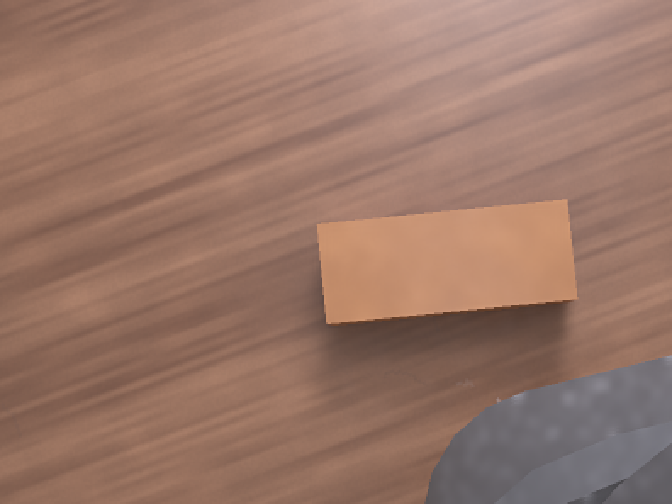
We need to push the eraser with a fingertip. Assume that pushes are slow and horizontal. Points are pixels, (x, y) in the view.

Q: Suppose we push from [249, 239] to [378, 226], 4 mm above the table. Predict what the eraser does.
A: It slides, and turns clockwise by about 15° (seen from above).
